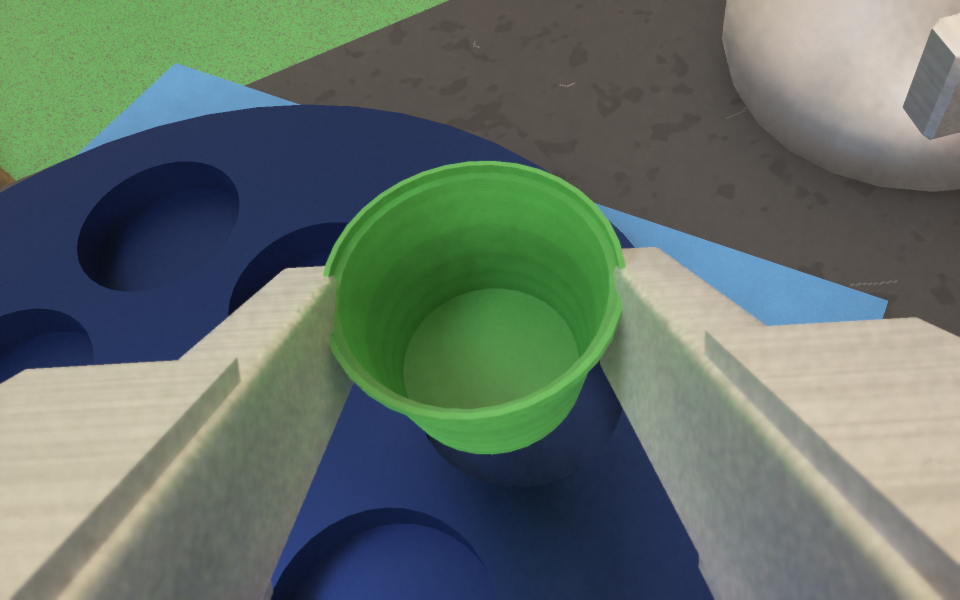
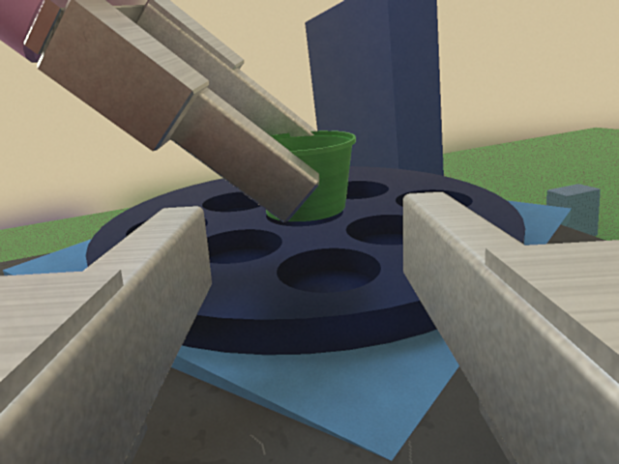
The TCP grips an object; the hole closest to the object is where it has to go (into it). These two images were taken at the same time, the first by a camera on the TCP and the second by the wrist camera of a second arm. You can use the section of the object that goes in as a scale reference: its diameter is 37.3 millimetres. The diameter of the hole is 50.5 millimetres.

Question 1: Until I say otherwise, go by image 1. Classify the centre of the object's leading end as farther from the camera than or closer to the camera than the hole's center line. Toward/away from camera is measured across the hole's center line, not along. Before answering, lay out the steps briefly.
Image 1: leading end at (490, 364), hole at (518, 384)
Image 2: leading end at (305, 208), hole at (328, 268)
Let g be the gap along the axis, d the offset away from image 1's camera, and s the offset to the right in image 1
s ≈ -5.2 mm
In image 1 it looks 4.8 mm out along the axis: 0.44 g + 0.9 d + 0.03 s = 4.8
In image 2 it looks 28.8 mm out along the axis: 0.91 g + 0.02 d - 0.42 s = 28.8
Solving: g = 29.4 mm, d = -8.9 mm
Answer: Closer

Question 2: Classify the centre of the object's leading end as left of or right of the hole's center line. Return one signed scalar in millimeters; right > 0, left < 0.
-5.2
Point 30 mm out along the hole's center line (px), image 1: (507, 320)
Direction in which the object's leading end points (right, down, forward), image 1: [0.12, 0.53, 0.84]
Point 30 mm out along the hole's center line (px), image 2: (325, 209)
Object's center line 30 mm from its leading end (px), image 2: (300, 145)
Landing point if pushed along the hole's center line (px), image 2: (309, 265)
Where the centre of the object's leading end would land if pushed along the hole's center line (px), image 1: (504, 423)

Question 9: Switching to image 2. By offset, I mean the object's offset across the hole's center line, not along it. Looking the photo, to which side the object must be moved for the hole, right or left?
Right

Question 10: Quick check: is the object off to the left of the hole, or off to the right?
It's off to the left.
